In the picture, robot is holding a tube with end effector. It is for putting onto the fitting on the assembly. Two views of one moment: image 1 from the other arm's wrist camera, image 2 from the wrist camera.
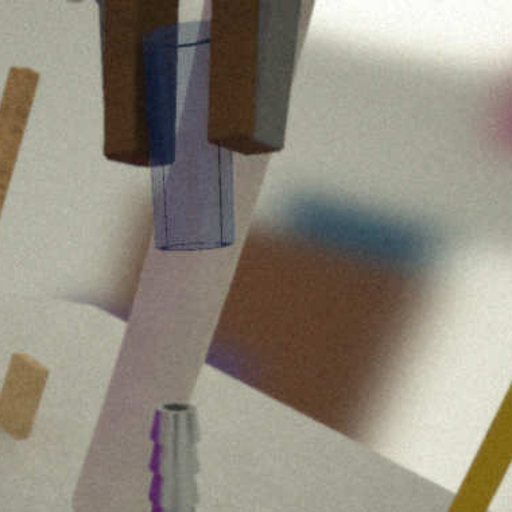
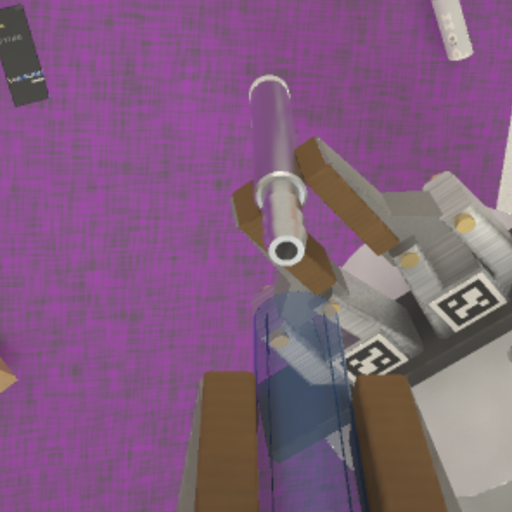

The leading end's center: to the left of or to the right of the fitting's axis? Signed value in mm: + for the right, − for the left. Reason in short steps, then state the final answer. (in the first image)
Leading end at [194, 246], fitting at [176, 407]
Gap along the axis ≈ 25.0 mm
Pushed straight on, it lands at [190, 400]
Its miss has a component of 13.7 px to the right
Scale that way ≈ 6.29 px/mm
Offset = 13.7 / 6.29 = 2.2 mm
Final answer: 2.2
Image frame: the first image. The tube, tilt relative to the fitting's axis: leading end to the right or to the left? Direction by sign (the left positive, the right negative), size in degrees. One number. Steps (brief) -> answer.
Leading end at [194, 246]
30 mm back along its center line: [185, 38]
If it were straight, that would be at [200, 45]
The difference has a component of 14.8 px to the left
At about 6.83 px/mm, that's 14.8 / 6.83 = 2.2 mm
Its tail end leans asin(2.2 / 30) = 4° that way, so its leading end points to the right
Final answer: -4
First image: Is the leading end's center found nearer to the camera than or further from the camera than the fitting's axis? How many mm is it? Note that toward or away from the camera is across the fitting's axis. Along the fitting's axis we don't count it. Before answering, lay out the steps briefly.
The first image: leading end at [194, 246], fitting at [176, 407]
The second image: leading end at [295, 321], fitting at [286, 250]
Let g be the gap along the axis, d the offset away from the first image's camera, and s the offset to the right in the first image
s ≈ 2.2 mm
In the first image it looks 25.2 mm out along the axis: 0.96 g + 0.28 d = 25.2
In the second image it looks 10.0 mm out along the axis: 0.56 g - 0.75 d - 0.34 s = 10.0
Solving: g = 25.0 mm, d = 4.3 mm
Final answer: Further, 4.3 mm
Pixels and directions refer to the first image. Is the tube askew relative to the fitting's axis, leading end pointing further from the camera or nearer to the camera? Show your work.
If it were straight, the tube would be seen about 91° from end-on
It's seen about 85° from end-on
Its tail end leans 91 - 85 = 6° nearer to the camera, so its leading end points further from the camera
Final answer: Further
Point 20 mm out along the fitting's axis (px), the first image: [179, 279]
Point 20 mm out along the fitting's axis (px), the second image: [294, 325]
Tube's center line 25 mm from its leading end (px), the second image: [310, 492]
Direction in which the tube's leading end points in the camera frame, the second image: [0.02, -0.48, 0.88]
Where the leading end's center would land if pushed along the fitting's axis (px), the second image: [285, 227]
